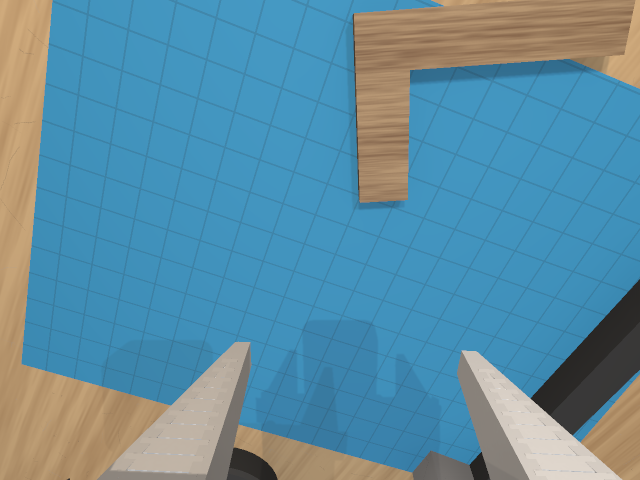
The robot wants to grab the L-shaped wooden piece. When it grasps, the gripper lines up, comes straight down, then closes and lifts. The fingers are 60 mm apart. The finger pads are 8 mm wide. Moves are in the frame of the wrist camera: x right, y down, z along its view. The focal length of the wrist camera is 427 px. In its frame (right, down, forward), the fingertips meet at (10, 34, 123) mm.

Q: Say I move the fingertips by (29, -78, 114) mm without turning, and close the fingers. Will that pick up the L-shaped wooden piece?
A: No.
